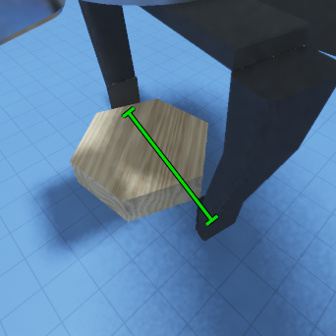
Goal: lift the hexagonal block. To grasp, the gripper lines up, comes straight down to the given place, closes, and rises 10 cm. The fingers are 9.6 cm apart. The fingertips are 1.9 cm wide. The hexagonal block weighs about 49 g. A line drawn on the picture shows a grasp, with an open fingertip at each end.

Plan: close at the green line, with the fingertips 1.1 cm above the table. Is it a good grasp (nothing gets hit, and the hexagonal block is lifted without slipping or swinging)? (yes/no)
yes
